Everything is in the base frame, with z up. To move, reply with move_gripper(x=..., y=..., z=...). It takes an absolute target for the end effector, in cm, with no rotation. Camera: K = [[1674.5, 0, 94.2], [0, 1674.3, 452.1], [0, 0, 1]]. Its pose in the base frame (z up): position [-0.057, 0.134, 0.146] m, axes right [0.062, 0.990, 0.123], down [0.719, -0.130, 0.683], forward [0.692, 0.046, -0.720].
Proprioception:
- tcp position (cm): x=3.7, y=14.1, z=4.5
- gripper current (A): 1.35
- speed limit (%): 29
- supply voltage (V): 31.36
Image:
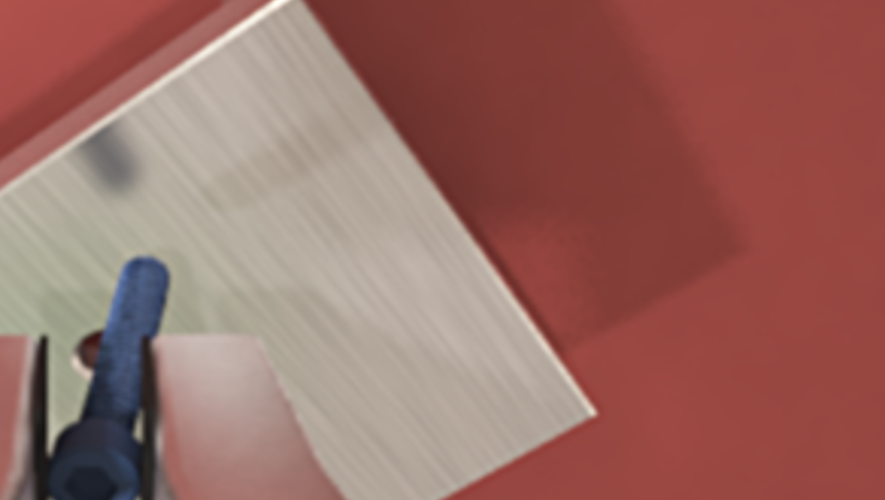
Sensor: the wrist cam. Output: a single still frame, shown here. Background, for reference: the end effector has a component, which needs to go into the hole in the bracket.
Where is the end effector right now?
x=3.7, y=14.1, z=4.5
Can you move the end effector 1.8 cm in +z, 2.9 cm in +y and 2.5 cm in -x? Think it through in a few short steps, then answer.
Now at x=3.7, y=14.1, z=4.5
Move by x=-2.5, y=2.9, z=1.8
x: 3.7 - 2.5 = 1.2
y: 14.1 + 2.9 = 17.0
z: 4.5 + 1.8 = 6.3
Answer: move_gripper(x=1.2, y=17.0, z=6.3)
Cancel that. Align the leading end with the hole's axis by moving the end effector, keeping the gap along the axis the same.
move_gripper(x=5.4, y=13.7, z=4.5)
